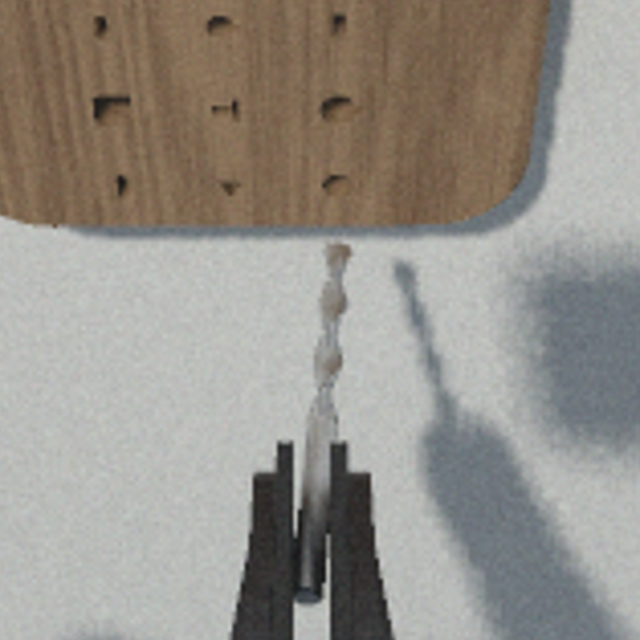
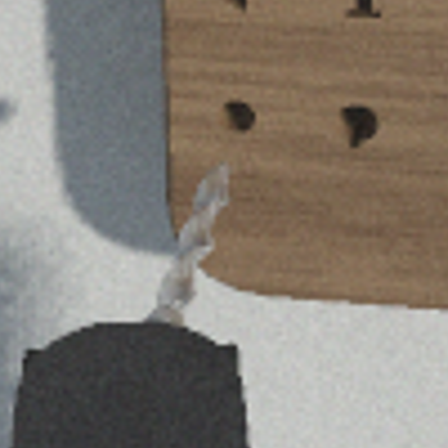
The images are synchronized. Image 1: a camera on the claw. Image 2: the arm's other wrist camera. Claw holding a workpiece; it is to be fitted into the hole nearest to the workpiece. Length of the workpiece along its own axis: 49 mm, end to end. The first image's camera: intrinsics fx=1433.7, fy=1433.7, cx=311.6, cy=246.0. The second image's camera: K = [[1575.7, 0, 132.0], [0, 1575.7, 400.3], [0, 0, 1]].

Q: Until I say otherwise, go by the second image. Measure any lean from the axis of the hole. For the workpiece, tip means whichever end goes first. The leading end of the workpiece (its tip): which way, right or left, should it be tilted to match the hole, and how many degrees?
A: Left, 3°
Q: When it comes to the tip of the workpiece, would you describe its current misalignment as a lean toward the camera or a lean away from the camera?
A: Away
